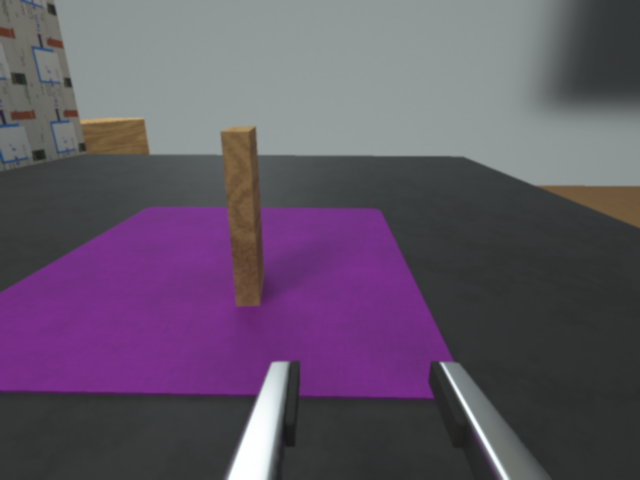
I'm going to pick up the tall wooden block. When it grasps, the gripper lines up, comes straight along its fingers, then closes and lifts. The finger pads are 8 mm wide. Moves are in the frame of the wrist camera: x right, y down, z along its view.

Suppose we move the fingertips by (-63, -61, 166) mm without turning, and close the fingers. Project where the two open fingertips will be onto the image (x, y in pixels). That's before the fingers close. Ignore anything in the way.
(226, 208) and (276, 209)

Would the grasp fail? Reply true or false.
false

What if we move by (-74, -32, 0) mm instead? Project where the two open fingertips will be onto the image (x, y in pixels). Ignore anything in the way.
(42, 257) and (171, 257)

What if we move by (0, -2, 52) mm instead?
(306, 322) and (393, 322)

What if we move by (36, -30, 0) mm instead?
(424, 267) and (553, 267)

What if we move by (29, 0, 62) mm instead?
(370, 322) and (451, 322)

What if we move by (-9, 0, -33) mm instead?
(247, 429) and (434, 430)

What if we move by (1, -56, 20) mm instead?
(307, 184) and (415, 185)

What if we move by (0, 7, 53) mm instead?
(306, 343) and (392, 343)
